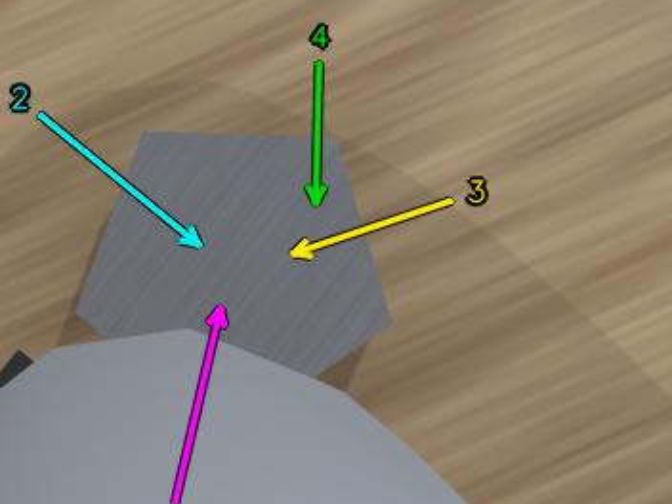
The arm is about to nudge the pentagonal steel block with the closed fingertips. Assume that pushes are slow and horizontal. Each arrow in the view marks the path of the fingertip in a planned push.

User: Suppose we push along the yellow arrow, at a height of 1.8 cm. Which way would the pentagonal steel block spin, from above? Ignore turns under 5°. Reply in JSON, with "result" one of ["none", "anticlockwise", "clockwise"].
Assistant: {"result": "none"}
